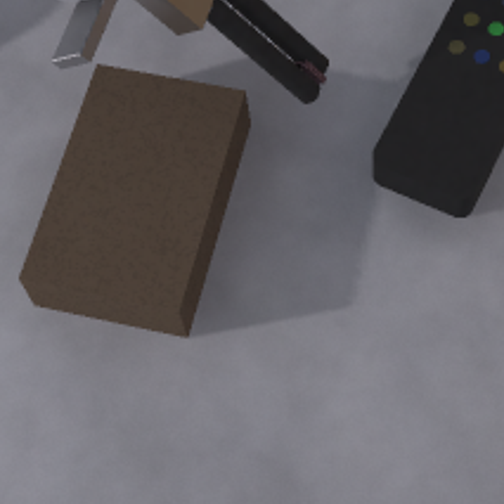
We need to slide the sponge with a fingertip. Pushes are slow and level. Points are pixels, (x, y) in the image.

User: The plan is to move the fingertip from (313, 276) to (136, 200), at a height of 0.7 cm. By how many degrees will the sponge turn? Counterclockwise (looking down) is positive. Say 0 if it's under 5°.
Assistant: 0
